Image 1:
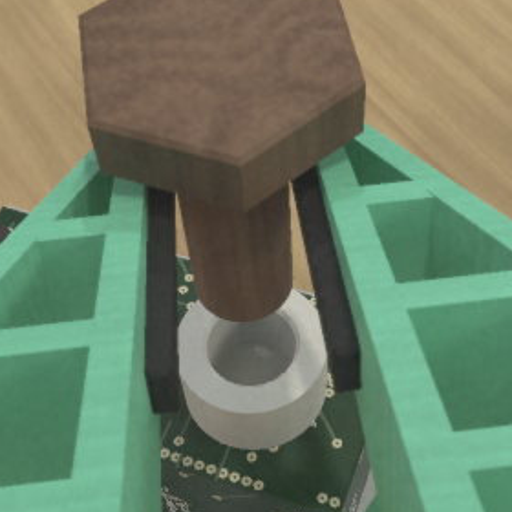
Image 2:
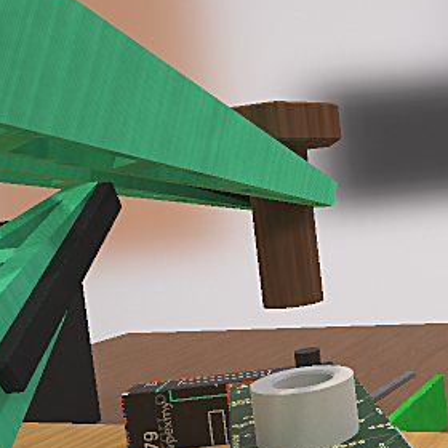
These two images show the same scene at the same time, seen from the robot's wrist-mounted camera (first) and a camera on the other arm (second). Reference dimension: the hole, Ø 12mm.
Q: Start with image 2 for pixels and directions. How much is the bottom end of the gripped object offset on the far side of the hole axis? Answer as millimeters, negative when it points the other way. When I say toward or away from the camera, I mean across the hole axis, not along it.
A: 0.0
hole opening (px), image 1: (251, 343)
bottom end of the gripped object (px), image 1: (243, 279)
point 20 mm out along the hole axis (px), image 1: (241, 258)
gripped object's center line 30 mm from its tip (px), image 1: (223, 106)
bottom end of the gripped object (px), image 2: (293, 303)
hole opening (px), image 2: (302, 378)
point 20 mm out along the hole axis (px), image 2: (291, 280)
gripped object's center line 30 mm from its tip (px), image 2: (276, 152)
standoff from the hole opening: 15.4 mm
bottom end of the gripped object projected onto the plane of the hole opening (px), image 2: (302, 378)
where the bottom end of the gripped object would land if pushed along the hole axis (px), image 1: (251, 343)
